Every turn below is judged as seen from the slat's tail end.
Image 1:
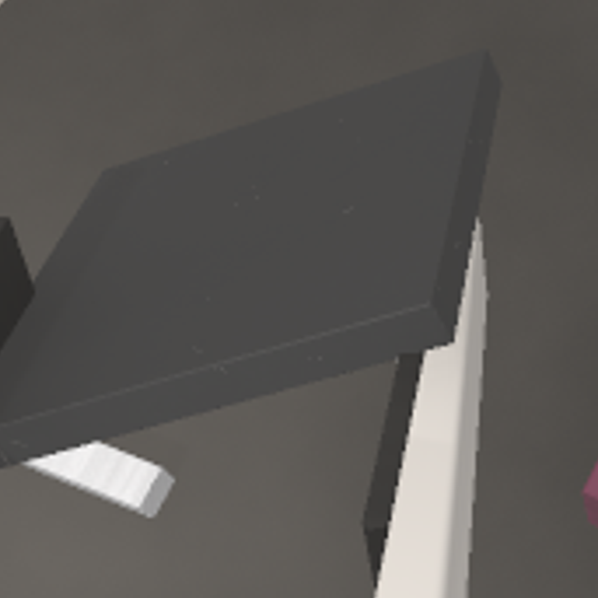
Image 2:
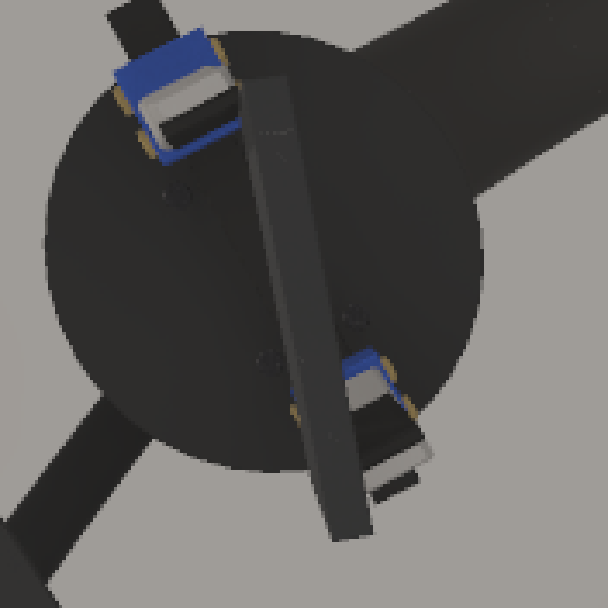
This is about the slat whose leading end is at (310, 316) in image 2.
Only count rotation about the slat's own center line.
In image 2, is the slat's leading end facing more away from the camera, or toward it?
toward

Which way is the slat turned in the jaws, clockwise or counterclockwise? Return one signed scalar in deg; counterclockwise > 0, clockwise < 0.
18

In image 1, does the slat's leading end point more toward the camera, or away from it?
away

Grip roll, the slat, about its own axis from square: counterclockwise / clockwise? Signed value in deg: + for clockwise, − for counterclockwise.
-18
